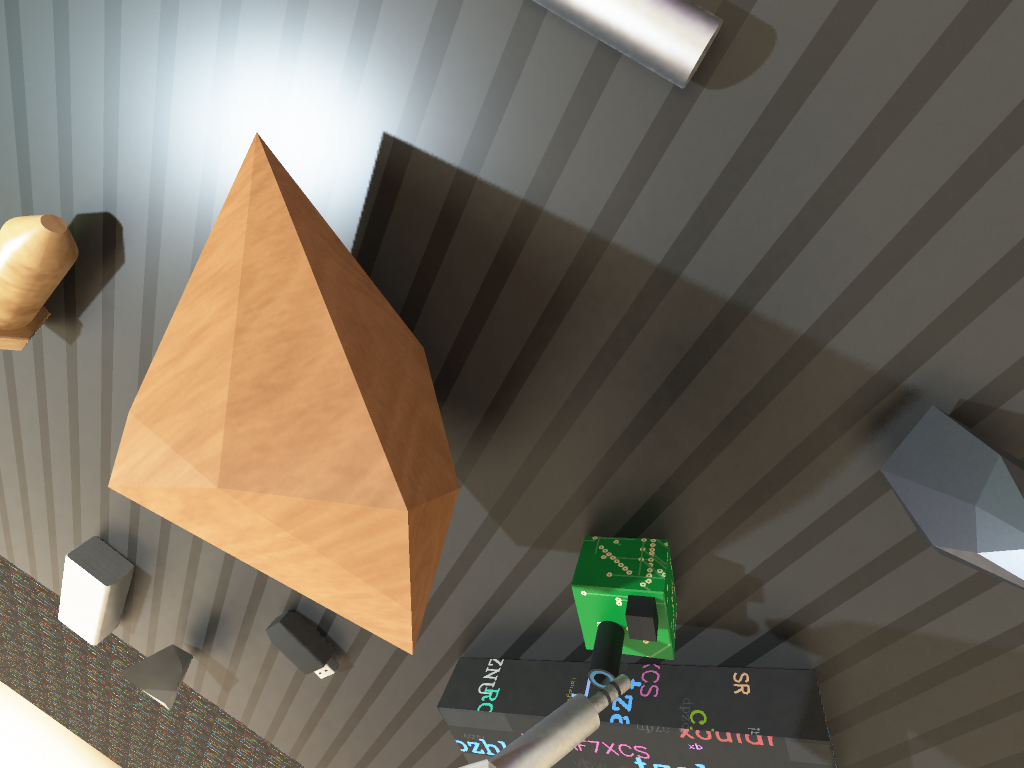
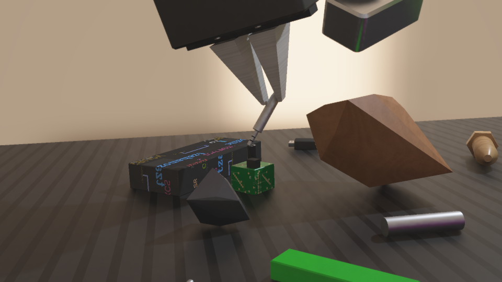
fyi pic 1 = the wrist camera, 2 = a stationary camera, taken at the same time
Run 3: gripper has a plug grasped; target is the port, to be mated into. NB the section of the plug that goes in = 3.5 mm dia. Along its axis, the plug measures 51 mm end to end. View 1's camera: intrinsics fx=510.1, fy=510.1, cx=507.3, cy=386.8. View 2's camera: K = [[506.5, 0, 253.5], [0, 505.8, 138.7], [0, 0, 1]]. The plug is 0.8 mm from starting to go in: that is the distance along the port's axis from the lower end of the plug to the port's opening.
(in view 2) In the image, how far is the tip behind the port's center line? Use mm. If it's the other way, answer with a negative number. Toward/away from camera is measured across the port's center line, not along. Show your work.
View 2: tip at (248, 145), port at (251, 145)
View 1: tip at (626, 680), port at (602, 679)
Let g be the gap along the axis, d the offset away from view 2's camera, and s the offset to the right in view 2
s ≈ -2.6 mm
In view 2 it looks -0.5 mm out along the axis: 0.98 g + 0.2 d = -0.5
In view 1 it looks 5.8 mm across the axis (right is positive): -0.56 d - 0.83 s = 5.8
Solving: g = 0.8 mm, d = -6.5 mm
Answer: -6.5

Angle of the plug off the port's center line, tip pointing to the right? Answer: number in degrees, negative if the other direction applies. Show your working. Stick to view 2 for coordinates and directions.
Tip at (248, 145)
30 mm back along its center line: (266, 113)
If it were straight, that would be at (247, 108)
The difference has a component of 19.3 px to the right
At about 1.26 px/mm, that's 19.3 / 1.26 = 15.3 mm
Its rear end leans asin(15.3 / 30) = 31° that way, so its tip points to the left
Answer: -31

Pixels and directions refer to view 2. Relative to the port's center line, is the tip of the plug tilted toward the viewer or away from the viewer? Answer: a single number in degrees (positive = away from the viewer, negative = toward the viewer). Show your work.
If it were straight, the plug would be seen about 78° from end-on
It's seen about 94° from end-on
Its rear end leans 94 - 78 = 16° away from the viewer, so its tip points toward the viewer
Answer: -16

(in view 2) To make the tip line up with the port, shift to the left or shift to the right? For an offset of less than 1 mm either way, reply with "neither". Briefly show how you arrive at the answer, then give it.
Tip at (248, 145), port at (251, 145)
Gap along the axis ≈ 0.8 mm
Pushed straight in, it lands at (248, 146)
Its miss has a component of 3.2 px to the left
Scale that way ≈ 1.25 px/mm
Offset = 3.2 / 1.25 = 2.6 mm
Answer: right
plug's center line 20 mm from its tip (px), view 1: (568, 725)
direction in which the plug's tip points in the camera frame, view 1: [0.79, -0.18, 0.58]
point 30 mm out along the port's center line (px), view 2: (250, 108)
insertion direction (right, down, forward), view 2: [0.03, 0.98, 0.19]
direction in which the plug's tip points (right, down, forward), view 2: [-0.48, 0.87, -0.09]
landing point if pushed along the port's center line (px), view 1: (627, 676)
